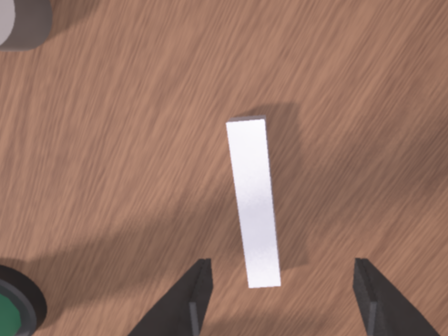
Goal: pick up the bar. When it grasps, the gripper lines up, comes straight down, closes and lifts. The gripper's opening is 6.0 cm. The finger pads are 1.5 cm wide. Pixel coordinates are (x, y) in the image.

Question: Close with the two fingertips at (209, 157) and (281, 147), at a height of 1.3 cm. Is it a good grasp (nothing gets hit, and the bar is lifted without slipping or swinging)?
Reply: Yes.
